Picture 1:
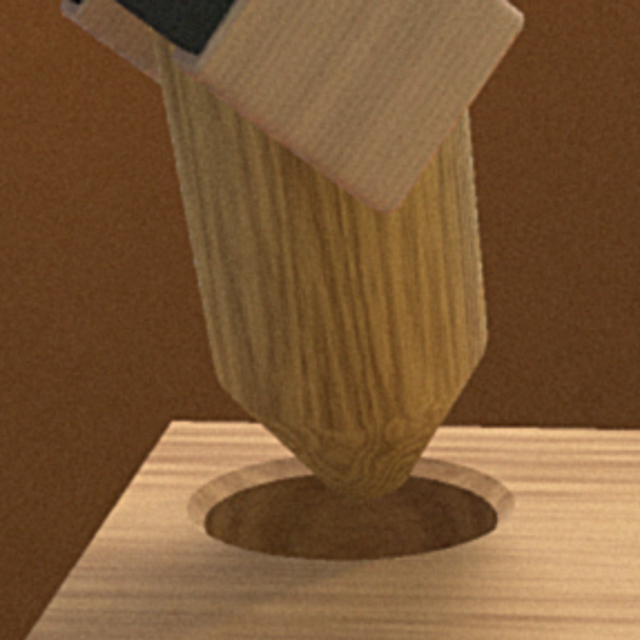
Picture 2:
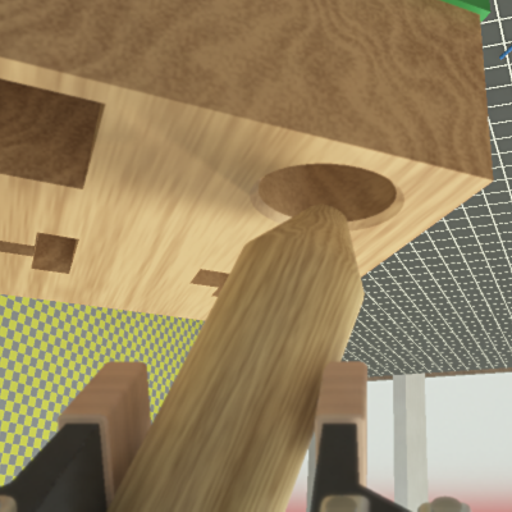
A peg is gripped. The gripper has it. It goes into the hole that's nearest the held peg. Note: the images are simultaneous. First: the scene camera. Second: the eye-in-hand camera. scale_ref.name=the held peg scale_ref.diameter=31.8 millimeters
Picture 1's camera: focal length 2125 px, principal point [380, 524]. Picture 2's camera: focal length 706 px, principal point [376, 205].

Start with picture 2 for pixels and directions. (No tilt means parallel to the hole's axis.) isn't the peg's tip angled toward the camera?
no
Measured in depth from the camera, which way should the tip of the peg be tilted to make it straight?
Toward the camera
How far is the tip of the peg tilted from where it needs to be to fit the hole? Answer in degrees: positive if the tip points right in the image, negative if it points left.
+18°
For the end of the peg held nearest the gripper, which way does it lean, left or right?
left
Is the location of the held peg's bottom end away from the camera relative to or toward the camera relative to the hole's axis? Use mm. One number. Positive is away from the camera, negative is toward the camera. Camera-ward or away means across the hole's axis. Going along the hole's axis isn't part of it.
+2.2
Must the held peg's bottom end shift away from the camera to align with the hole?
no
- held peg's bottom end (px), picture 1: [367, 470]
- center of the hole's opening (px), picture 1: [350, 502]
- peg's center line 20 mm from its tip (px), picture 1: [348, 336]
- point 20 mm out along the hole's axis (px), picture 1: [347, 343]
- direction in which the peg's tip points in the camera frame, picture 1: [0.10, 0.76, 0.64]
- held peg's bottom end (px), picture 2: [328, 217]
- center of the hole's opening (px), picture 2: [327, 201]
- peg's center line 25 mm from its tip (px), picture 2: [292, 297]
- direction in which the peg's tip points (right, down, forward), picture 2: [0.29, -0.75, 0.59]
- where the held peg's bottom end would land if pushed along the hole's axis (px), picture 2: [328, 204]
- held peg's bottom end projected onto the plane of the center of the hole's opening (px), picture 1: [367, 500]
